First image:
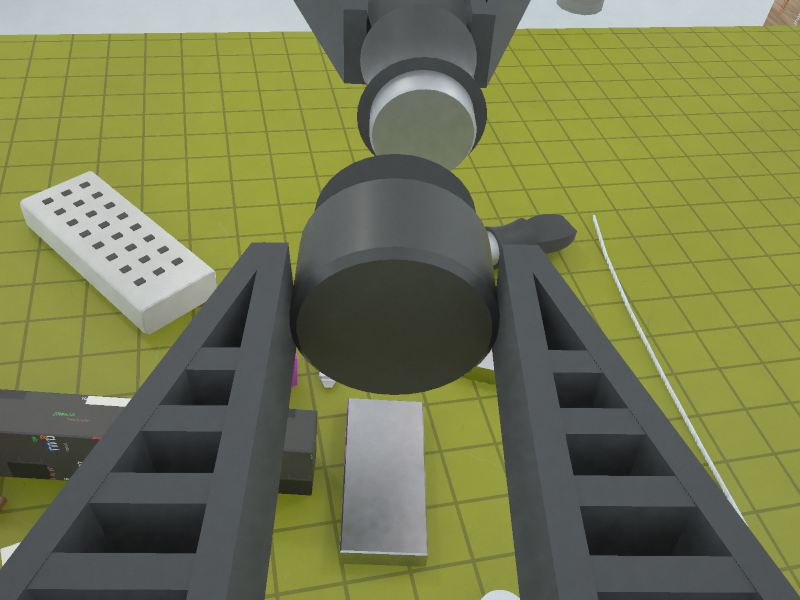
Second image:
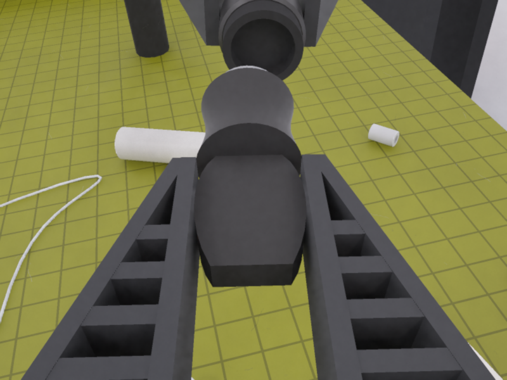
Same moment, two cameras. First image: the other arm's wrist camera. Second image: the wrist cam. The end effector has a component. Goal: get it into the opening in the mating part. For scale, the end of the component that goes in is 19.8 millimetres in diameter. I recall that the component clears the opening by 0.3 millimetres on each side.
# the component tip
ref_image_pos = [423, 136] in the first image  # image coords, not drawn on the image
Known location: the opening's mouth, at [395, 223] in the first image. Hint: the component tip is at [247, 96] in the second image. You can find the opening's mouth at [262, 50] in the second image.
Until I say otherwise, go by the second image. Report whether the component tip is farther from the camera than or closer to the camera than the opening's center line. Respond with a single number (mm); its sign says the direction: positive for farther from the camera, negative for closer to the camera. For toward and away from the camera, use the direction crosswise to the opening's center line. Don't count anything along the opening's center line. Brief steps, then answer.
The second image: tip at [247, 96], opening at [262, 50]
The first image: tip at [423, 136], opening at [395, 223]
Let g be the gap along the axis, d the offset away from the second image's camera, and s the offset to the right in the second image
s ≈ -5.0 mm
In the second image it looks 11.9 mm out along the axis: 0.46 g + 0.89 d + 0.03 s = 11.9
In the first image it looks 15.9 mm out along the axis: 0.62 g - 0.79 d + 0.04 s = 15.9
Solving: g = 26.1 mm, d = 0.1 mm
Answer: 0.1
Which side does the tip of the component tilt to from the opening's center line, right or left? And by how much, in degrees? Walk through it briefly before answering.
Tip at [247, 96]
50 mm back along its center line: [250, 233]
If it were straight, that would be at [248, 232]
The difference has a component of 2.6 px right
At about 5.0 px/mm, that's 2.6 / 5.0 = 0.5 mm
Its back end leans asin(0.5 / 50) = 1° that way, so its tip points left
Answer: left, 1°
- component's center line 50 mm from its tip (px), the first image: [415, 21]
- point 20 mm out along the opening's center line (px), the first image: [395, 152]
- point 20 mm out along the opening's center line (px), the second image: [264, 83]
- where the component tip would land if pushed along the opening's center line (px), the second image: [247, 51]
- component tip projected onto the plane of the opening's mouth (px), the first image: [426, 225]
